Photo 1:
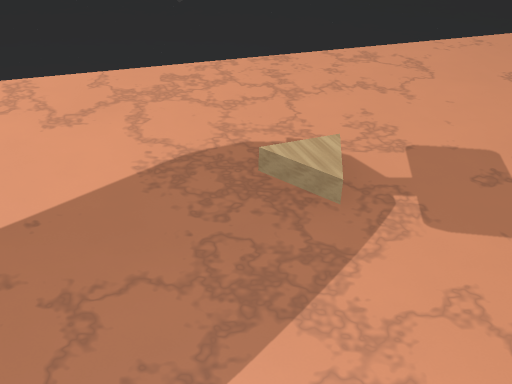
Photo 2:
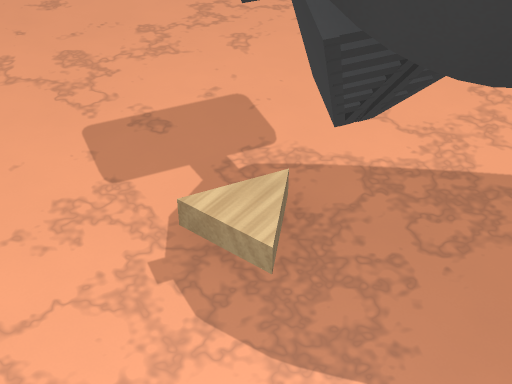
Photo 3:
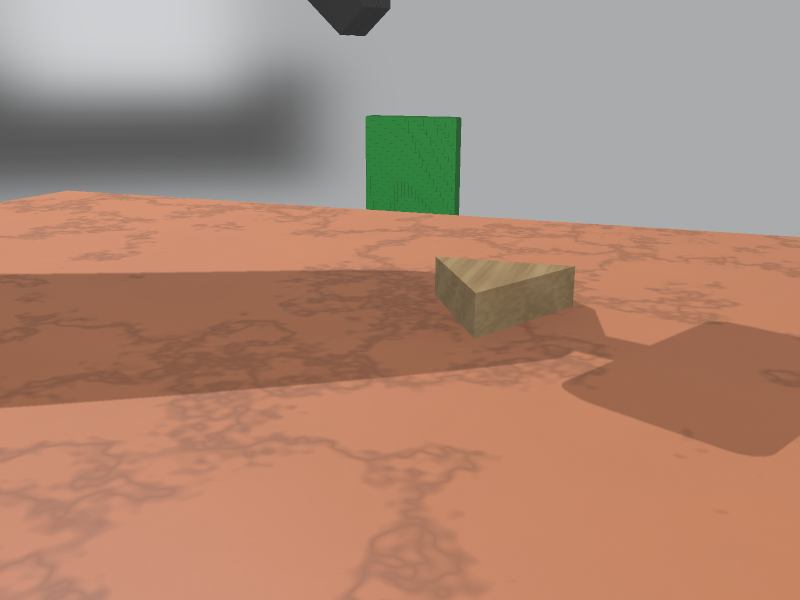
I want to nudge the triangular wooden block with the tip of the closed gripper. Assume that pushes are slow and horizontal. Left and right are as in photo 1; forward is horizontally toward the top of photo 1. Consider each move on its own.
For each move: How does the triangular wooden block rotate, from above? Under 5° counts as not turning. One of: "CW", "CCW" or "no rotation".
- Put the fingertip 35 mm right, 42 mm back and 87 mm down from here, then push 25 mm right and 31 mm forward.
CCW
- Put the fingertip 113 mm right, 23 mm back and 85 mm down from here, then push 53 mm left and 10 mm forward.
CW
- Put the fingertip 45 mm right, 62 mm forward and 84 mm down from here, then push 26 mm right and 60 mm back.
CW
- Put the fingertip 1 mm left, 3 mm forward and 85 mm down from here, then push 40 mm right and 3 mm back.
no rotation
